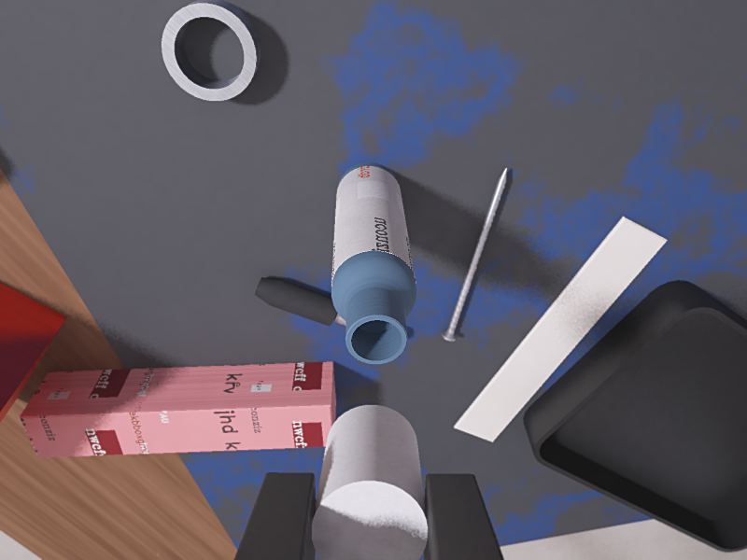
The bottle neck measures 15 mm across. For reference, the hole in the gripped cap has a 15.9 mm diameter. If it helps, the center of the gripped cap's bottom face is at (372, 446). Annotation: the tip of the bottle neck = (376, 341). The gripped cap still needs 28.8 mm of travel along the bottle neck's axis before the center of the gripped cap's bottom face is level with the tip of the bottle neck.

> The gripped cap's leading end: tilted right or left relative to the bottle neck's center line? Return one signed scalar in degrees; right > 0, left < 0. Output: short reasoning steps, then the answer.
Leading end at (372, 446)
20 mm back along its center line: (370, 503)
If it were straight, that would be at (375, 532)
The difference has a component of 3.2 px left
At about 5.76 px/mm, that's 3.2 / 5.76 = 0.6 mm
Its tail end leans asin(0.6 / 20) = 2° that way, so its leading end points right
Answer: 2

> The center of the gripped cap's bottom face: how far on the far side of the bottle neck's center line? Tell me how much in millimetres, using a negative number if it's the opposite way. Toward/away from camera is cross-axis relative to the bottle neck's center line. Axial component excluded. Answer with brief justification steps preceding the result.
Leading end at (372, 446), bottle neck at (376, 341)
Gap along the axis ≈ 28.8 mm
Pushed straight on, it lands at (368, 356)
Its miss has a component of 15.5 px farther from the camera
Scale that way ≈ 3.25 px/mm
Offset = 15.5 / 3.25 = 4.8 mm
Answer: 4.8

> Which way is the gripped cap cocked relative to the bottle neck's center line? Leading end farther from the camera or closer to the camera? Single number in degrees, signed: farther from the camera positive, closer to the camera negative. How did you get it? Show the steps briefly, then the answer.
Leading end at (372, 446)
20 mm back along its center line: (370, 503)
If it were straight, that would be at (375, 532)
The difference has a component of 23.4 px closer to the camera
At about 3.69 px/mm, that's 23.4 / 3.69 = 6.3 mm
Its tail end leans asin(6.3 / 20) = 18° that way, so its leading end points farther from the camera
Answer: 18

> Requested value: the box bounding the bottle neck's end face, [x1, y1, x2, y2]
[345, 315, 407, 365]

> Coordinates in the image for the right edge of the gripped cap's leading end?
(417, 444)

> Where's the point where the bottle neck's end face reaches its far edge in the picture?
(377, 365)

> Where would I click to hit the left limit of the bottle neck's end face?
(345, 342)

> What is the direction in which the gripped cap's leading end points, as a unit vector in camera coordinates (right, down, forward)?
[0.01, -0.23, 0.97]

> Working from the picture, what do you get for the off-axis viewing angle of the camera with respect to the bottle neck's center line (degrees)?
37°

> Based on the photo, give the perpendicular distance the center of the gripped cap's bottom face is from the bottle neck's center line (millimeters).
5.2 mm
